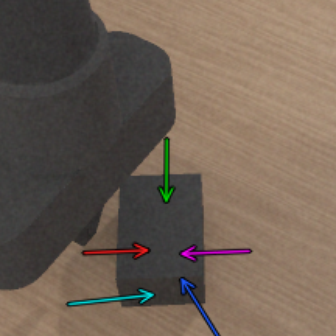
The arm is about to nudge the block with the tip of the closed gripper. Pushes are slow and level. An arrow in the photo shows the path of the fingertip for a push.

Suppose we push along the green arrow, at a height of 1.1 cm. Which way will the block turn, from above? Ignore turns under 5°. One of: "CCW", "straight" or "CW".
straight
